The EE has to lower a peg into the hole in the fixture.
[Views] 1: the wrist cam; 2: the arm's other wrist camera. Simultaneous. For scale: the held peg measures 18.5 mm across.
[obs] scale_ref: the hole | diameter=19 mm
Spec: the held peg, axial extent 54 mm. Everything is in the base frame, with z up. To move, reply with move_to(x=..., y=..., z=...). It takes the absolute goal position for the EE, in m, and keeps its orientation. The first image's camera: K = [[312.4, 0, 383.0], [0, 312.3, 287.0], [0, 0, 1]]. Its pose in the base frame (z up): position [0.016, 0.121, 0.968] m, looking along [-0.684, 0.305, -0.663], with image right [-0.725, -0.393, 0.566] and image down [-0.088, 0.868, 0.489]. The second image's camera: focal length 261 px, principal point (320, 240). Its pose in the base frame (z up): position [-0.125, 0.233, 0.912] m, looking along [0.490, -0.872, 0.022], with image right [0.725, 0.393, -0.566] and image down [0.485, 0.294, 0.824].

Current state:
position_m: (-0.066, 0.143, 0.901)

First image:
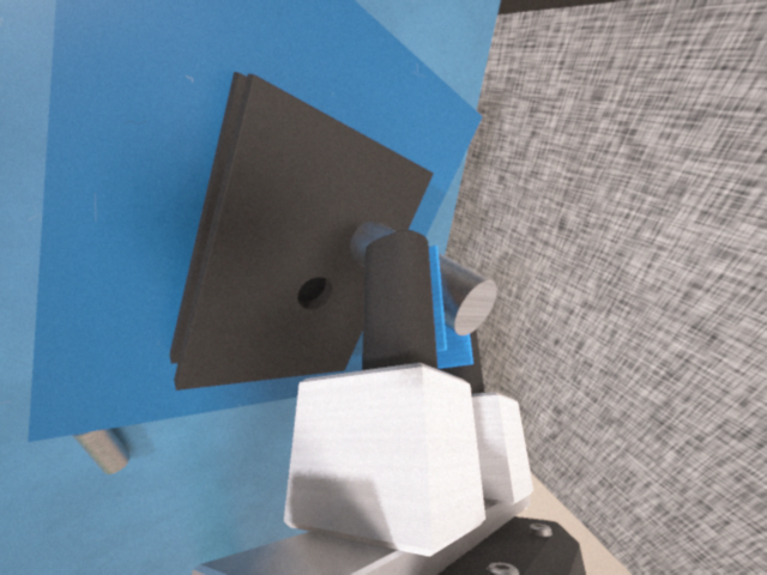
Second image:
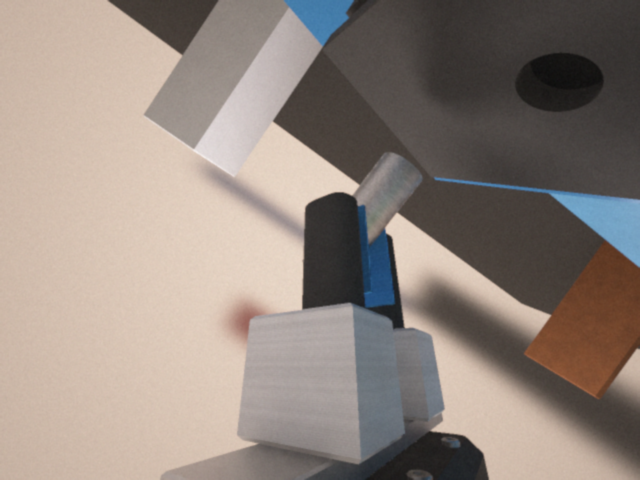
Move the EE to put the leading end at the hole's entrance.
move_to(x=-0.069, y=0.182, z=0.874)
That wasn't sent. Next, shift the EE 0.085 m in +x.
move_to(x=0.019, y=0.143, z=0.901)
